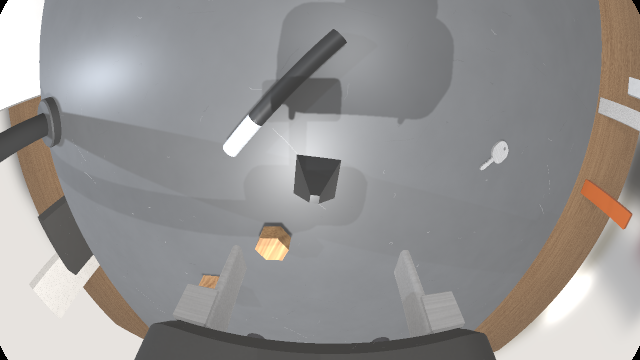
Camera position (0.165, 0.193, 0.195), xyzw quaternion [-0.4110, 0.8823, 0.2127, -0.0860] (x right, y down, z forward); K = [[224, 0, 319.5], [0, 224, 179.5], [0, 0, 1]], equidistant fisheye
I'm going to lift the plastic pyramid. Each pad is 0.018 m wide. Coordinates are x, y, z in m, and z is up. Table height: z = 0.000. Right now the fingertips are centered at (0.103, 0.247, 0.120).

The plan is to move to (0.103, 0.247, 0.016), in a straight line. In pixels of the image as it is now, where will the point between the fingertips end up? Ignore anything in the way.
(323, 173)

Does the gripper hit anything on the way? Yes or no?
No

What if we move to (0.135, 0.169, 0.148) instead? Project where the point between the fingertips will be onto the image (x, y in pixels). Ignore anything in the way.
(478, 123)

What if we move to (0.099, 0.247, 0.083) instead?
(326, 223)

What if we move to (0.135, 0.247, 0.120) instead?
(272, 221)

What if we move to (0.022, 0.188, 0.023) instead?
(424, 199)

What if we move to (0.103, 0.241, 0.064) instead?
(329, 196)

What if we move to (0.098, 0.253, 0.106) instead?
(320, 253)

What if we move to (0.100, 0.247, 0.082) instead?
(325, 220)

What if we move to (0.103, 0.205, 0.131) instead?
(403, 232)
